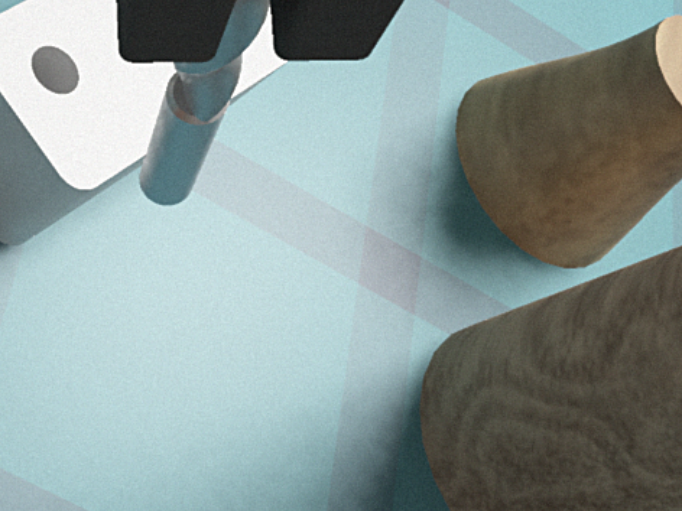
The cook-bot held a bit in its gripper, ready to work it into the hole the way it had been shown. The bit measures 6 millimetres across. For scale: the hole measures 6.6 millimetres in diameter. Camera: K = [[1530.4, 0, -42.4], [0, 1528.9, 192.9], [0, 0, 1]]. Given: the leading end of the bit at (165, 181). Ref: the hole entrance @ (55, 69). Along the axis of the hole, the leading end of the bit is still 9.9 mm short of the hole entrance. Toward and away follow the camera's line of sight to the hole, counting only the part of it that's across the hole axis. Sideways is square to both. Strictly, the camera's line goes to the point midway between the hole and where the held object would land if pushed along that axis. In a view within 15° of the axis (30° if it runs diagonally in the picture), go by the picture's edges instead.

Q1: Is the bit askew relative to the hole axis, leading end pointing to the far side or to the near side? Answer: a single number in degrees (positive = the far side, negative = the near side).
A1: 28

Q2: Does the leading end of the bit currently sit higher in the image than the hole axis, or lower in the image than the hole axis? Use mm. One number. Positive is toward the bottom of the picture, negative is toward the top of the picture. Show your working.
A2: Leading end at (165, 181), hole at (55, 69)
Gap along the axis ≈ 9.9 mm
Pushed straight in, it lands at (117, 217)
Its miss has a component of 152.6 px toward the bottom of the picture
Scale that way ≈ 8.62 px/mm
Offset = 152.6 / 8.62 = 17.7 mm
Answer: 17.7

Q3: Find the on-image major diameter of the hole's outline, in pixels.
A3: 56

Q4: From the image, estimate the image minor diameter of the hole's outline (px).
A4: 41

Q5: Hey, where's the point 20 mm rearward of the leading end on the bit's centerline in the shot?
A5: (188, 120)

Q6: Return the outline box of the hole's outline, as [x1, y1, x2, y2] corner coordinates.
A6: [31, 45, 79, 94]

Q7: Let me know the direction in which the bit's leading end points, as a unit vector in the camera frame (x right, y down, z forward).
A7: [0.02, 0.29, 0.96]

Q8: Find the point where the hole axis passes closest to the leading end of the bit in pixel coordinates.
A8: (99, 28)

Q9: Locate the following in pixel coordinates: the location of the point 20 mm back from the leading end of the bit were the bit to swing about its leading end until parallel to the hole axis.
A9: (279, 97)
